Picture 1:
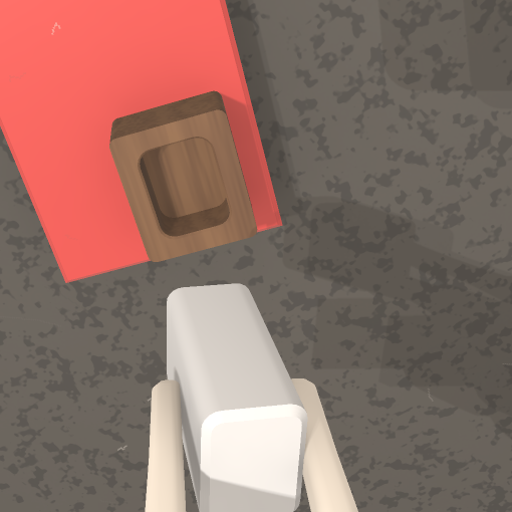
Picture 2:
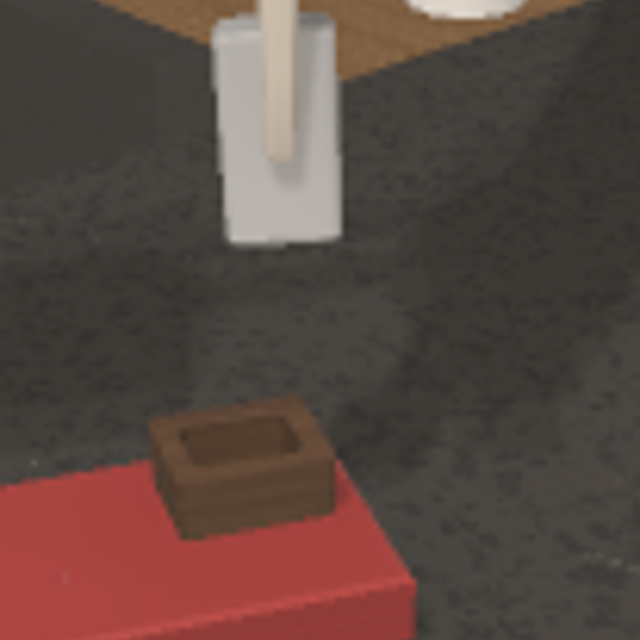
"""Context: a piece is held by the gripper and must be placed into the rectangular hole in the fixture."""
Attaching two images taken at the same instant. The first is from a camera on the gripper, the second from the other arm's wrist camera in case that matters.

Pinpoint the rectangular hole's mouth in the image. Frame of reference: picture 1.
[185, 189]
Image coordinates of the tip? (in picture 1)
[207, 332]
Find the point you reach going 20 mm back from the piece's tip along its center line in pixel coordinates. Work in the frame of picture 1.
[233, 411]
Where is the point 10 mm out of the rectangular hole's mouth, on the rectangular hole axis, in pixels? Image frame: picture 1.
[187, 212]
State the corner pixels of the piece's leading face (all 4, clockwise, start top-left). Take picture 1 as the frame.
[172, 290], [243, 285], [239, 371], [172, 377]
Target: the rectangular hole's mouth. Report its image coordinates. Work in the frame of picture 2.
[240, 438]
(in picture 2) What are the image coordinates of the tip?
[285, 232]
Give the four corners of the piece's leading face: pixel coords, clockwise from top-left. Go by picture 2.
[234, 224], [334, 218], [337, 240], [233, 246]
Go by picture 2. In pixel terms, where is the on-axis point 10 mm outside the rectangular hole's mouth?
[238, 386]
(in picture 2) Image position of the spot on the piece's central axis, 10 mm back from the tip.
[281, 169]
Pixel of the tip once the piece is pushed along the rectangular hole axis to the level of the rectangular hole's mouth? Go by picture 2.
[288, 431]
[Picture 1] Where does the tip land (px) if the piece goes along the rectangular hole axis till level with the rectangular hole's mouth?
[195, 226]
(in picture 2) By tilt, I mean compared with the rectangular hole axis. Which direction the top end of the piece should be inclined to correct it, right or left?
It should be inclined to the right.
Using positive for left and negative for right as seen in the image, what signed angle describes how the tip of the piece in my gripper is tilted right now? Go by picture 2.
-2°
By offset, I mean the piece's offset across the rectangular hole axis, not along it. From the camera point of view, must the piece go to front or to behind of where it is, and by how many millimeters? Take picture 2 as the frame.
To front, 2 mm
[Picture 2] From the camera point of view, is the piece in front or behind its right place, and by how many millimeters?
Behind, 2 mm
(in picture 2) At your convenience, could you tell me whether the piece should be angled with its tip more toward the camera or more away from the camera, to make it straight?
Away
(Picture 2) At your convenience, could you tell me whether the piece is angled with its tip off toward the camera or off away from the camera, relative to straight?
Toward
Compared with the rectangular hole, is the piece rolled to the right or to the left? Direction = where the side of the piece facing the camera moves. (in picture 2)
left
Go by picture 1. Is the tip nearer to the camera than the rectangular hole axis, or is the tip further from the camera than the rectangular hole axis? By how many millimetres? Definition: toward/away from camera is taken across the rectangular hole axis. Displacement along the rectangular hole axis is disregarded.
8 mm further
